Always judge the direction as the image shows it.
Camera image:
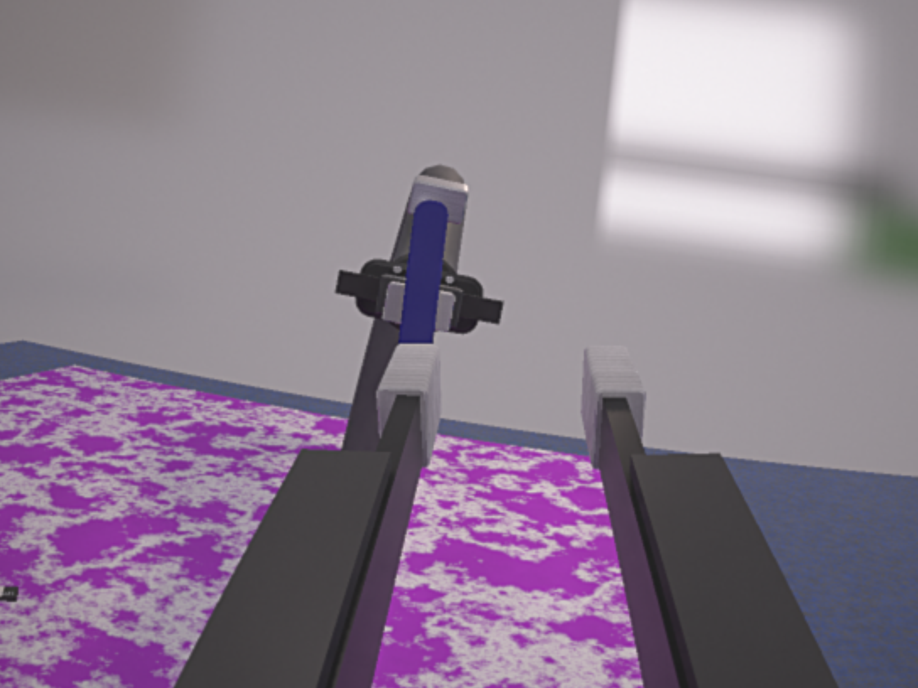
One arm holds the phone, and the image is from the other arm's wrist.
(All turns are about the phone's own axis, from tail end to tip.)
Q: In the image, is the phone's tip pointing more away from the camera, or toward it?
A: toward
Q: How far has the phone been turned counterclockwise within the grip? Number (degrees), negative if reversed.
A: 4
